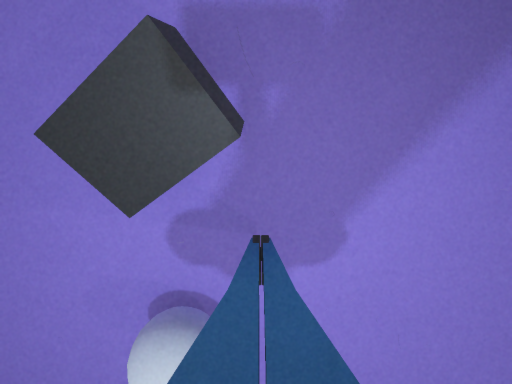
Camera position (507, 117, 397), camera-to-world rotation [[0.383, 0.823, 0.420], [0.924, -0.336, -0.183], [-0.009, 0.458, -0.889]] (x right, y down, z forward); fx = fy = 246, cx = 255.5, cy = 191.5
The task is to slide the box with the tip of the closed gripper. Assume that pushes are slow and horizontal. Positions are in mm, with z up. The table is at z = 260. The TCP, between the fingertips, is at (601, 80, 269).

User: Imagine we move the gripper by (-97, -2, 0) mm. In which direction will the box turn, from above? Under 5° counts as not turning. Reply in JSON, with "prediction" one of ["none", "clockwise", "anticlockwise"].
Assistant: {"prediction": "anticlockwise"}

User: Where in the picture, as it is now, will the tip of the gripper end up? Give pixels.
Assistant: (182, 93)

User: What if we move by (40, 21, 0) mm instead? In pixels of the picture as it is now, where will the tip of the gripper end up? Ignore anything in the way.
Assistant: (309, 274)

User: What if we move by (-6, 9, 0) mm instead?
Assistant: (270, 229)

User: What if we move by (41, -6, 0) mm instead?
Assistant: (274, 285)

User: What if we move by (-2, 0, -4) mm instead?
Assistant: (259, 235)
